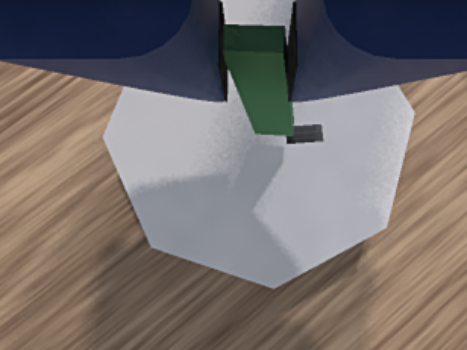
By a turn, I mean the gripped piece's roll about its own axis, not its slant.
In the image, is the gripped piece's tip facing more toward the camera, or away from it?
away
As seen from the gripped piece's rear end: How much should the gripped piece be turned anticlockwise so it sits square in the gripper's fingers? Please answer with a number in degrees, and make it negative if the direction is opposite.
+5
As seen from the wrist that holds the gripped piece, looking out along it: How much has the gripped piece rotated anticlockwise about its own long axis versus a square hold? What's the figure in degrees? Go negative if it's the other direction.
-5
